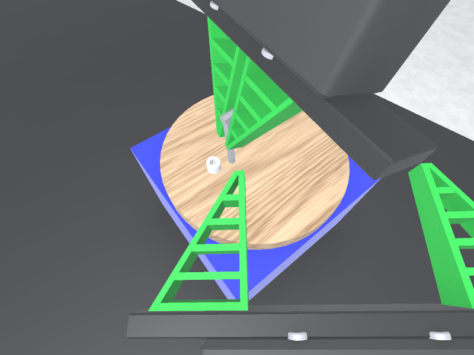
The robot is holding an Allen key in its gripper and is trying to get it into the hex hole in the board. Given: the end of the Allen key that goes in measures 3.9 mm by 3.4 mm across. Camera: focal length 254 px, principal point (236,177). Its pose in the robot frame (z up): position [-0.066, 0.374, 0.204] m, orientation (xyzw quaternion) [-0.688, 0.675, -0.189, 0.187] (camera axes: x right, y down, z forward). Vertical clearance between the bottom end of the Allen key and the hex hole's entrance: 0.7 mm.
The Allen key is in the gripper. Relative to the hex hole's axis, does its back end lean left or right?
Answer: Left
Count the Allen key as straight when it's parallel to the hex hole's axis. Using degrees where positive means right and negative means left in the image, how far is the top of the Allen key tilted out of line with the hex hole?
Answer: -4°
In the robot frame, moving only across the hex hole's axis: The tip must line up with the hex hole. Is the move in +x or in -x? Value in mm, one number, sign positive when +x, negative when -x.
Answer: 0
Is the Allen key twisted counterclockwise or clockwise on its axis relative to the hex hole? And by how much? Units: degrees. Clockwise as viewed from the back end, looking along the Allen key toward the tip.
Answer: Unclear from this view: probably between 22° clockwise and 16° counterclockwise. A closer look or another angle would help.
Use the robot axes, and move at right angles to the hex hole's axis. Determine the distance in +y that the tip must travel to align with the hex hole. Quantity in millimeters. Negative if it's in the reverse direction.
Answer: 10
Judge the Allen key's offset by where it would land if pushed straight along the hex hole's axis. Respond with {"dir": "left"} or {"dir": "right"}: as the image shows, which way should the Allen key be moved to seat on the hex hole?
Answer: {"dir": "left"}
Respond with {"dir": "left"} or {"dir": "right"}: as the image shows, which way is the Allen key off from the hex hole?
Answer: {"dir": "right"}
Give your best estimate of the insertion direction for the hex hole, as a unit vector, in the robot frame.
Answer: [0.00, 0.00, -1.00]
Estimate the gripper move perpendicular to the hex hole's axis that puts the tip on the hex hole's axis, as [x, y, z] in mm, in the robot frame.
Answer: [-0.5, 9.7, 0.0]
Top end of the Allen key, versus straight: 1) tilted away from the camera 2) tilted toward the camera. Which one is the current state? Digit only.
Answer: 1
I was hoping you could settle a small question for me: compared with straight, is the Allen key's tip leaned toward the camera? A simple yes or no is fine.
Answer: Yes
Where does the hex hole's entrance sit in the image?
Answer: (213,162)
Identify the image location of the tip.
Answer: (232,161)
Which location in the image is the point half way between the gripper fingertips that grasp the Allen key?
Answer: (229,139)
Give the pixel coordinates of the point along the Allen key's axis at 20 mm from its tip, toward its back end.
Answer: (228,134)
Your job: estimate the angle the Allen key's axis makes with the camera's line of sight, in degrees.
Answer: 36
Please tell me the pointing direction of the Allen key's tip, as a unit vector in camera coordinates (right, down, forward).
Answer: [0.06, 0.53, 0.84]
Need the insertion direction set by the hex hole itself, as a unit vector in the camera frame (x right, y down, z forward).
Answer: [-0.01, 0.51, 0.86]
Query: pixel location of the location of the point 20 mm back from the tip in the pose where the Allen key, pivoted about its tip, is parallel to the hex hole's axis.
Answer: (231,135)
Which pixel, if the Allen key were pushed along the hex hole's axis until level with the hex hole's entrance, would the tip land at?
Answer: (232,161)
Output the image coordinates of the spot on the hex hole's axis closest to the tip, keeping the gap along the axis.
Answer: (213,161)
